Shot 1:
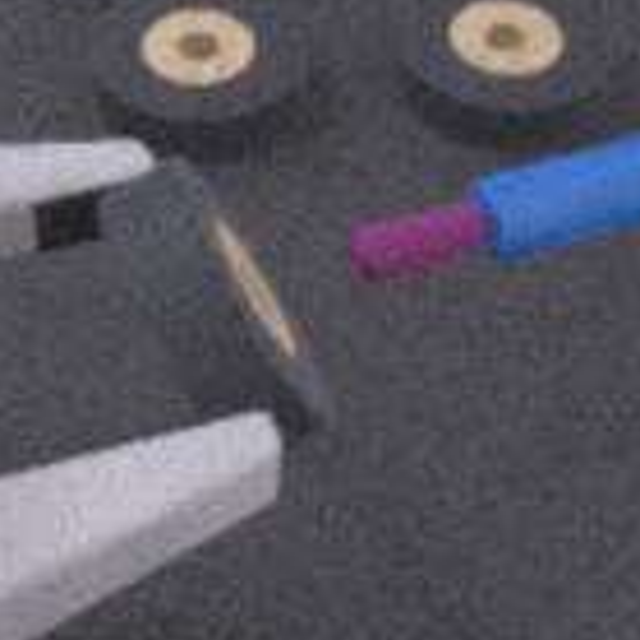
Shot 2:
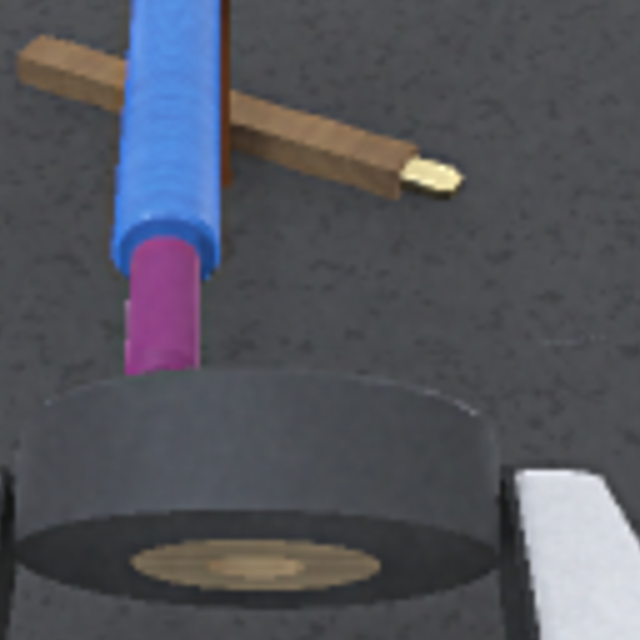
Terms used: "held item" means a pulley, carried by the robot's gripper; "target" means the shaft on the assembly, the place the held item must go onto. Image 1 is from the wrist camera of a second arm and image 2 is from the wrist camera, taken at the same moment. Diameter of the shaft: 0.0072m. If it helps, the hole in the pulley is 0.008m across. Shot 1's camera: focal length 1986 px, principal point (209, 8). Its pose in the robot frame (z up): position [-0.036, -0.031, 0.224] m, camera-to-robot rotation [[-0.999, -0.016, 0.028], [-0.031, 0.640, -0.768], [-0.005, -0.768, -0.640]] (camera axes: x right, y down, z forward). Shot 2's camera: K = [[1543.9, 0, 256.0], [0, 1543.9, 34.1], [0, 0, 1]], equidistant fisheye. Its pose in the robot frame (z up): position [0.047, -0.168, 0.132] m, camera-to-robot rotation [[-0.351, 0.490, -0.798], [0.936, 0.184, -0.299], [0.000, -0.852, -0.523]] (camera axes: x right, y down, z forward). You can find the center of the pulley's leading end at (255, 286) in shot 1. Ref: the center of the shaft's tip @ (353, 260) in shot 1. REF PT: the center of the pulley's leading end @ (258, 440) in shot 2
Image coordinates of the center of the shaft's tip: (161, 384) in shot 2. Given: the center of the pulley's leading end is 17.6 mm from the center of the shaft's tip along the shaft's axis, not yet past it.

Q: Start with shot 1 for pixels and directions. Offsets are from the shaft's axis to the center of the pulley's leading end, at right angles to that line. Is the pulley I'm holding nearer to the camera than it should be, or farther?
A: It's nearer than it should be.

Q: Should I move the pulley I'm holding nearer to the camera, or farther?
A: I should move it farther.

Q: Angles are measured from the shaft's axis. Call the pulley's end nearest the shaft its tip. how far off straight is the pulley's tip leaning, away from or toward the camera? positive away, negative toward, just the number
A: -23°

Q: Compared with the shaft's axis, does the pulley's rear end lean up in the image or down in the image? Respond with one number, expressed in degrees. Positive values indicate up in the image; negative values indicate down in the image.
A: -15

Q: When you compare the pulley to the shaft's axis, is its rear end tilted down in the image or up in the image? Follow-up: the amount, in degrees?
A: Down, 15°
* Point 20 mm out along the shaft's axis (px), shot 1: (212, 299)
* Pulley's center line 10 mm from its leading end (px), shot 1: (187, 327)
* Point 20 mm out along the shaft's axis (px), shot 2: (156, 546)
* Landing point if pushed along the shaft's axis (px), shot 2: (253, 299)
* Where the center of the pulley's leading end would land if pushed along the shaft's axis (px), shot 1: (384, 249)

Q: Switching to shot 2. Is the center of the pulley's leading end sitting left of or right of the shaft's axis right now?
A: Right
